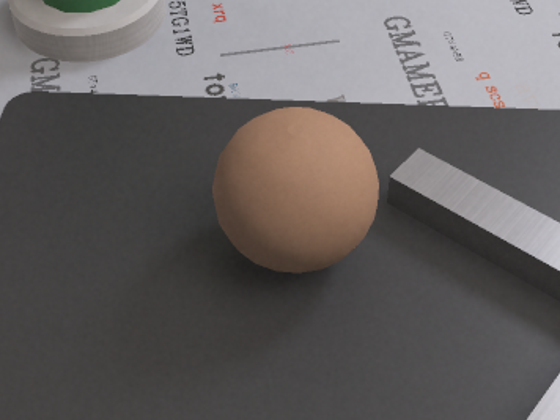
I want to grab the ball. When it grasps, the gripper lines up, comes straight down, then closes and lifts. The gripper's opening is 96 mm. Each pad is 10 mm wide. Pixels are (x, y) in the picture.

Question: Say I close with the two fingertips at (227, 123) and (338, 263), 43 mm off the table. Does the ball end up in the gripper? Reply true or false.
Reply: true
